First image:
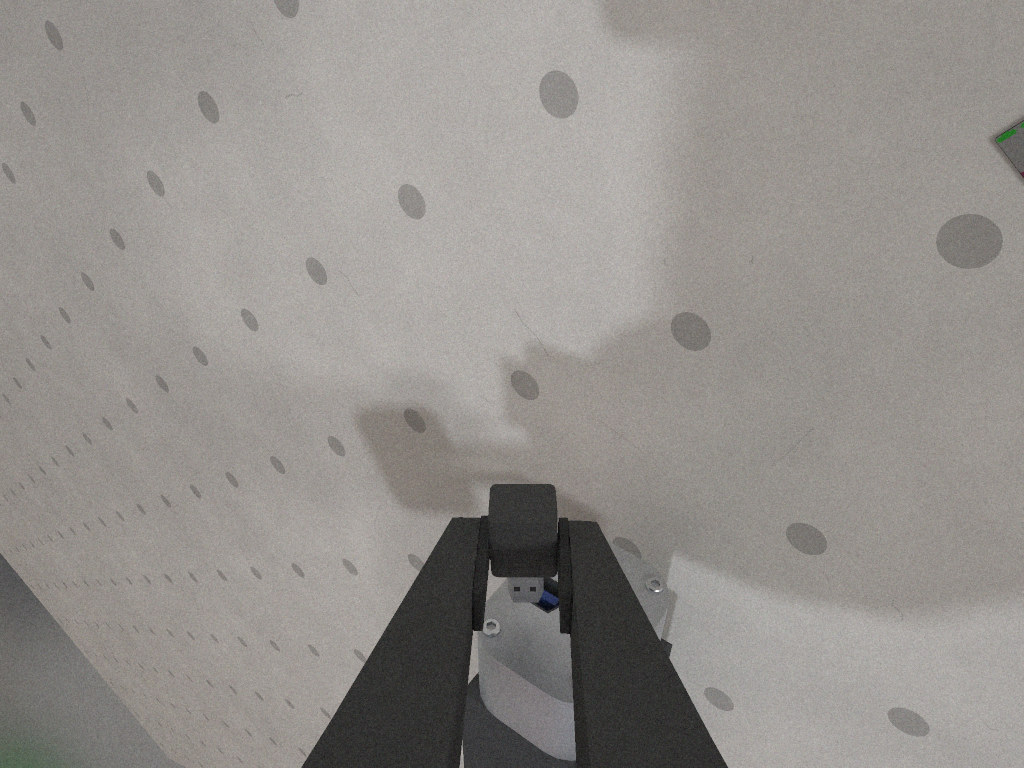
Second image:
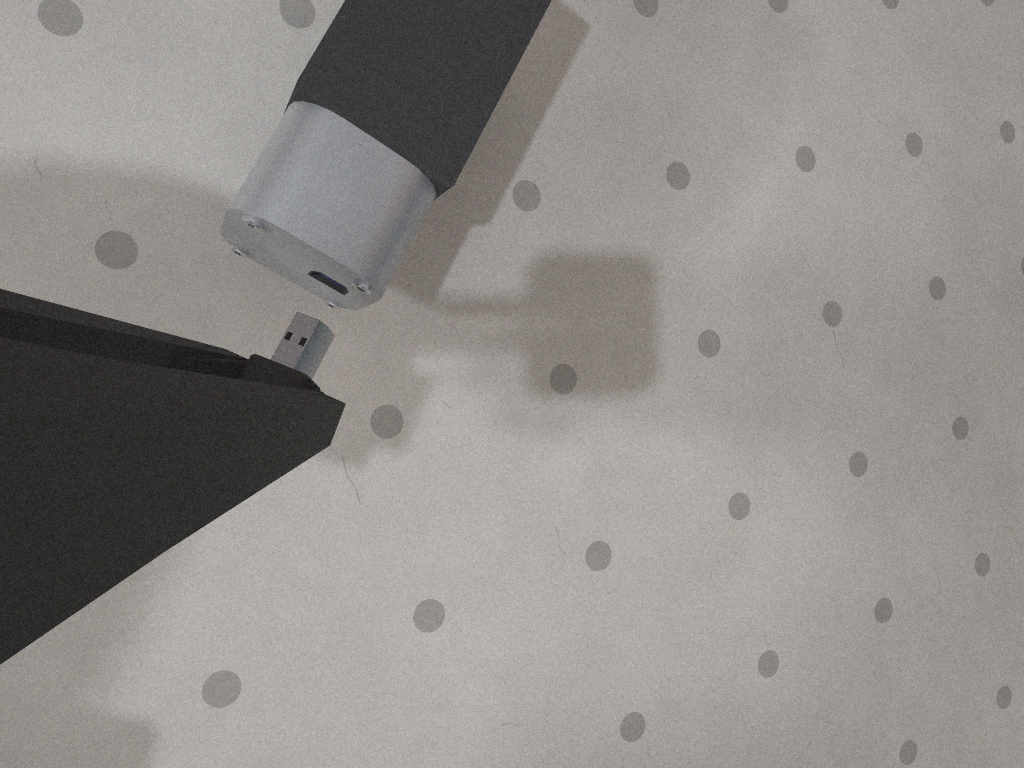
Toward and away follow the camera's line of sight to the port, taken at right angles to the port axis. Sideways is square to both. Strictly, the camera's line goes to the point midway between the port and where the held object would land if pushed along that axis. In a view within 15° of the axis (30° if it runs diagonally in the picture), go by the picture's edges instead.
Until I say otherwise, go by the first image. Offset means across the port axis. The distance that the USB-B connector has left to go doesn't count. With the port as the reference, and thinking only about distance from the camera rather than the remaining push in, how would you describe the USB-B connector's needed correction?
Further from the camera

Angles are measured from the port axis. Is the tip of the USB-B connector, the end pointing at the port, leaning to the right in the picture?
Yes

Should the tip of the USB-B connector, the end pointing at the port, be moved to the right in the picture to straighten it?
No

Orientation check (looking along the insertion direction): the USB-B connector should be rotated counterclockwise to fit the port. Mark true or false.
False

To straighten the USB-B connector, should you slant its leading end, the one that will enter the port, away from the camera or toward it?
toward

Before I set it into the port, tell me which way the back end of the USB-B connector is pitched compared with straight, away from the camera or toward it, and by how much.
Toward the camera by 4°

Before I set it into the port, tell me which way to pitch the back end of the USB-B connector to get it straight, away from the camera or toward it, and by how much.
Away from the camera by 4°

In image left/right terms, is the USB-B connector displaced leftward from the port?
Yes
